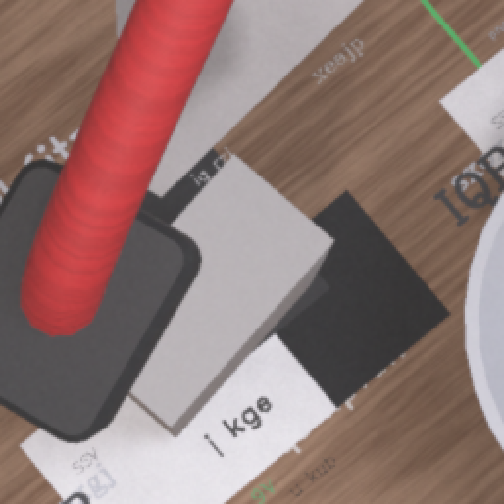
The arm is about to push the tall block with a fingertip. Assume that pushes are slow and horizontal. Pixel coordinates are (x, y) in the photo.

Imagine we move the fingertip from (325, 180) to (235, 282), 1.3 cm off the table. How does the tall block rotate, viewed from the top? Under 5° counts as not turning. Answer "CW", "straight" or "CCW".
straight
